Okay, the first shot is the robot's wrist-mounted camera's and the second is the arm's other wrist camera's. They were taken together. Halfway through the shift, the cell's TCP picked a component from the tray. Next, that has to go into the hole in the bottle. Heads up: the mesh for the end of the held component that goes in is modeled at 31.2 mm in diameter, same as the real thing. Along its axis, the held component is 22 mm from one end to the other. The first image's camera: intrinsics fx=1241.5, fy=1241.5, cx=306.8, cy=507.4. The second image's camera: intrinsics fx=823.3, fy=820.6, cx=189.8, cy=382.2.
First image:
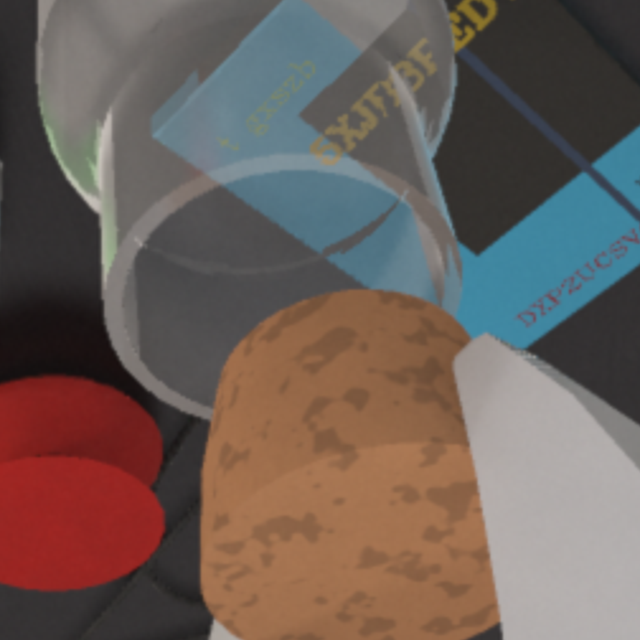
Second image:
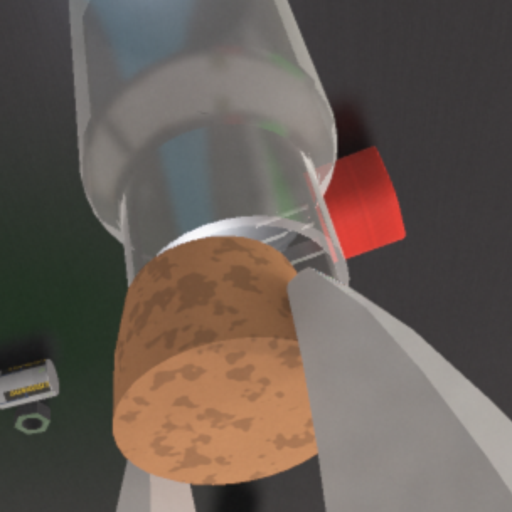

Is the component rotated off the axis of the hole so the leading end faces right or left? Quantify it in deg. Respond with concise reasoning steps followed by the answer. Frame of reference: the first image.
Leading end at [348, 389]
20 mm back along its center line: [380, 547]
If it were straight, that would be at [380, 547]
The difference has a component of 0.1 px left
At about 11.03 px/mm, that's 0.1 / 11.03 = 0.0 mm
Its back end leans asin(0.0 / 20) = 0° that way
=> 0°

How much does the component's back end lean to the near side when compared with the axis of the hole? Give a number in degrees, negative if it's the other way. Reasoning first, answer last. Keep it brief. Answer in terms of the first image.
If it were straight, the component would be seen about 47° from end-on
It's seen about 47° from end-on
Its back end leans 47 - 47 = 0°
=> 0

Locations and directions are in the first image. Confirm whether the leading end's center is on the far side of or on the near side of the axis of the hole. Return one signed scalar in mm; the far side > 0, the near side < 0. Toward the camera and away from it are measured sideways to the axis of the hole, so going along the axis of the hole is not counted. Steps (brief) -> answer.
The first image: leading end at [348, 389], hole at [285, 305]
The second image: leading end at [212, 302], hole at [240, 301]
Let g be the gap along the axis, d the offset away from the first image's camera, and s the offset to the right in the first image
s ≈ 4.7 mm
In the first image it looks 9.3 mm out along the axis: 0.68 g + 0.74 d - 0.02 s = 9.3
In the second image it looks -0.9 mm out along the axis: 0.73 g - 0.68 d - 0.04 s = -0.9
Solving: g = 5.8 mm, d = 7.3 mm
=> +7.3

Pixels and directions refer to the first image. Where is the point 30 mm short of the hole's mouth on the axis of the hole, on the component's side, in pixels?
[325, 546]

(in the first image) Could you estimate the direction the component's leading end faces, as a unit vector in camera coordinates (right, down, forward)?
[-0.12, -0.78, 0.62]

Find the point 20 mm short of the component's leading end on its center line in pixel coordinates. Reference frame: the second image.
[233, 406]

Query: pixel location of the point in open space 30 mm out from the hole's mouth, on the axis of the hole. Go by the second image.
[275, 454]

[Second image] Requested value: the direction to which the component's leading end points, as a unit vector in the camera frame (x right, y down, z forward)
[-0.12, -0.78, 0.62]

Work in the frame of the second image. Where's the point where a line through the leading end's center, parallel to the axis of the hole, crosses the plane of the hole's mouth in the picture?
[207, 275]

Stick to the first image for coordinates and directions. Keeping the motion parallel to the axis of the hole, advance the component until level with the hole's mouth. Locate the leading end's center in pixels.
[340, 348]

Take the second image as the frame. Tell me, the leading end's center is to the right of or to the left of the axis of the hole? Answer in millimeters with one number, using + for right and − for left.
-4.4

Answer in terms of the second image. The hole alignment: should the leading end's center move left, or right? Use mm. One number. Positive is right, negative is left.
+4.4
